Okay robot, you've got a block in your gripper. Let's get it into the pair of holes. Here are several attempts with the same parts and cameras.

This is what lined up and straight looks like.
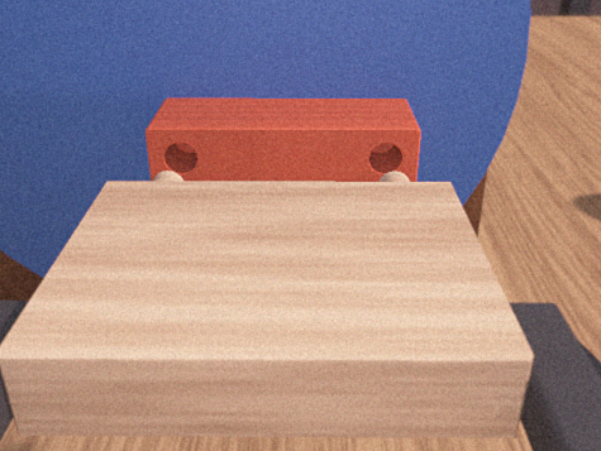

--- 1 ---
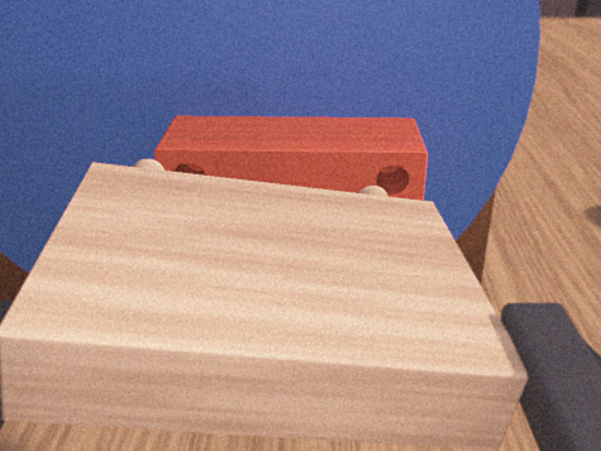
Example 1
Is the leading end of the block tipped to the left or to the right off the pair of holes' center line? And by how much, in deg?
Left, 6 degrees

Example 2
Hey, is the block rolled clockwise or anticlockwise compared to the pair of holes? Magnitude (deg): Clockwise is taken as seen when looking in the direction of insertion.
Clockwise, 10 degrees

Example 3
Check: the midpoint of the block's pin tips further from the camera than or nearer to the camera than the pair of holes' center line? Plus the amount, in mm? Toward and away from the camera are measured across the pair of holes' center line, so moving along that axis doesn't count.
Nearer, 3 mm

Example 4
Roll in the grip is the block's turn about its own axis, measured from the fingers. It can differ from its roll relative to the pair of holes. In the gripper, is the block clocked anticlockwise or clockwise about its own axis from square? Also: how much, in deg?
Clockwise, 9 degrees

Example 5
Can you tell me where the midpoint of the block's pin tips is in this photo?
(262, 185)
